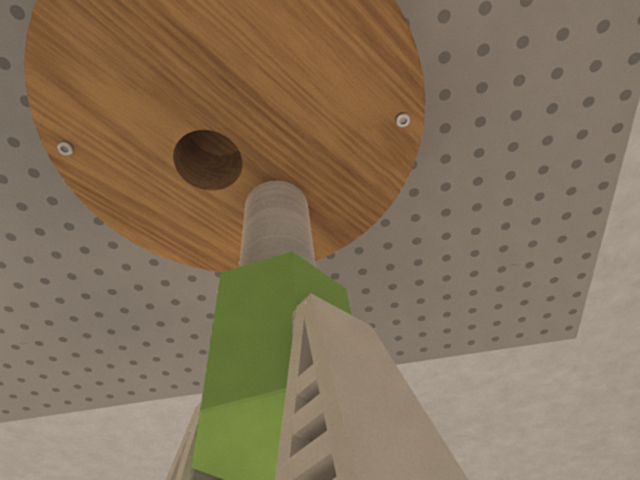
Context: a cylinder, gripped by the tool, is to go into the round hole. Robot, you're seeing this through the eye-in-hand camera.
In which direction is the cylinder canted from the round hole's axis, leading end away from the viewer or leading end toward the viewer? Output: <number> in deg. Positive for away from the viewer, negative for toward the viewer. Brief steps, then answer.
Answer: If it were straight, the cylinder would be seen about 34° from end-on
It's seen about 31° from end-on
Its back end leans 34 - 31 = 3° toward the viewer, so its leading end points away from the viewer
Answer: 3
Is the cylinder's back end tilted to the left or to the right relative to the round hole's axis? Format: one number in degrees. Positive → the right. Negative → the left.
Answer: 2
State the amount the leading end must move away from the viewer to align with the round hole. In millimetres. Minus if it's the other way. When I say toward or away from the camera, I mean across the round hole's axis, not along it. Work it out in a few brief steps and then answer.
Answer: Leading end at x=276, y=208, round hole at x=208, y=161
Gap along the axis ≈ 2.3 mm
Pushed straight in, it lands at x=276, y=205
Its miss has a component of 30.8 px away from the viewer
Scale that way ≈ 2.32 px/mm
Offset = 30.8 / 2.32 = 13.3 mm
Answer: -13.3
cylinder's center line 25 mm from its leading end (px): x=277, y=247
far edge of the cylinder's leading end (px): x=271, y=234
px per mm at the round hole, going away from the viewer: 2.5
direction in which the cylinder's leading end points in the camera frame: [-0.09, -0.57, 0.82]
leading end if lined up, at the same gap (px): x=207, y=164
